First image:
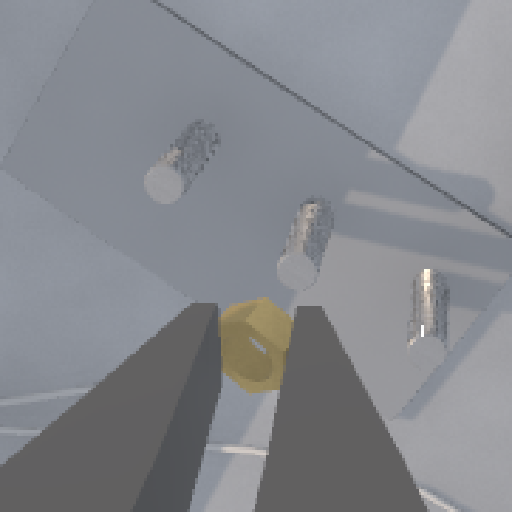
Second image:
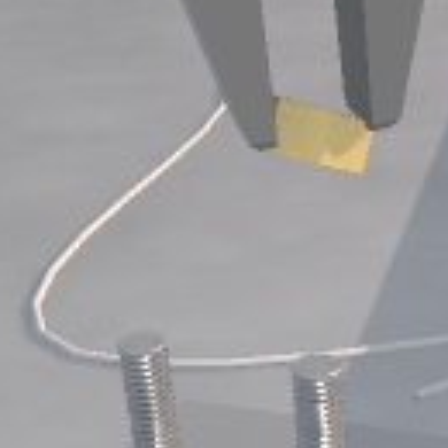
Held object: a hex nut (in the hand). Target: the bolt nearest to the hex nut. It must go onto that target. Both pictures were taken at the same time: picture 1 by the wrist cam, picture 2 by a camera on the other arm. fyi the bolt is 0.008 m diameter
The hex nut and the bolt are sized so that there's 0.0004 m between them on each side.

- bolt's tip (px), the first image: (296, 272)
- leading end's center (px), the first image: (268, 333)
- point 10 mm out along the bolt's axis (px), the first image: (289, 294)
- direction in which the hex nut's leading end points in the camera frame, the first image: [0.40, -0.33, 0.85]
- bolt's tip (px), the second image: (316, 364)
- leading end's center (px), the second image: (309, 160)
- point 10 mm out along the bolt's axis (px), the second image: (313, 303)
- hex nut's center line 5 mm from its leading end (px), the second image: (318, 122)
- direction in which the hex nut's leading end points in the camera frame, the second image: [-0.26, 0.92, 0.29]
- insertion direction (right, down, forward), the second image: [0.04, 0.84, 0.54]
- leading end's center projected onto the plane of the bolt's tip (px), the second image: (321, 376)
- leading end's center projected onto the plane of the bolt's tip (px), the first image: (297, 253)
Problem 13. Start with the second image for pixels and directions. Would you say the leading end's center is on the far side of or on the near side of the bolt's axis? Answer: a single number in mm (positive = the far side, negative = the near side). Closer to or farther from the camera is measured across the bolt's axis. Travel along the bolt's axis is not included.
-3.7
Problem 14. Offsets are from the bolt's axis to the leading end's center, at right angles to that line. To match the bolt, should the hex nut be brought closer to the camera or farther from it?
Farther
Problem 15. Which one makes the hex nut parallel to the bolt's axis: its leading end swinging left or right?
right
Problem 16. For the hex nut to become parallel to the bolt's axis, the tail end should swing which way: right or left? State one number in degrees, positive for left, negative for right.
18
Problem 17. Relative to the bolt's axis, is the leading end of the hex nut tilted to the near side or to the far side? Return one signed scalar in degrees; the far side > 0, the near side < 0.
-15
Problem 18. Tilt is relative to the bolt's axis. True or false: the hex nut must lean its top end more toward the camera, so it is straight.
True
